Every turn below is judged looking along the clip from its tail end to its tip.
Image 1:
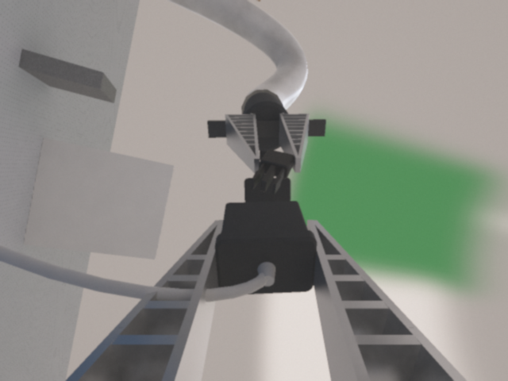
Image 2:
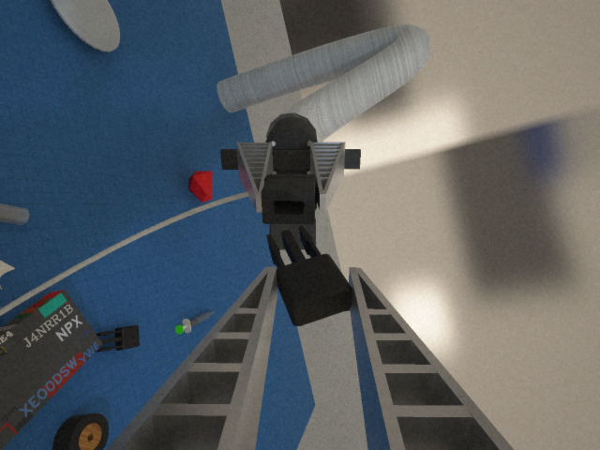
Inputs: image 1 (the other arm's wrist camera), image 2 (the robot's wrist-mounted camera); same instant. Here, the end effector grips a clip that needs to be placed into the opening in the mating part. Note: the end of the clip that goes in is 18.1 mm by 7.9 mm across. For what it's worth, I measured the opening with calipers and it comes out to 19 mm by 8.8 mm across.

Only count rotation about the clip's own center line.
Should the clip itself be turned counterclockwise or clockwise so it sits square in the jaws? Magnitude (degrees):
Clockwise, 6 degrees

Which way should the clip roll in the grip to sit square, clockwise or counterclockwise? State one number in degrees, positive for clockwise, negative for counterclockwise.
6
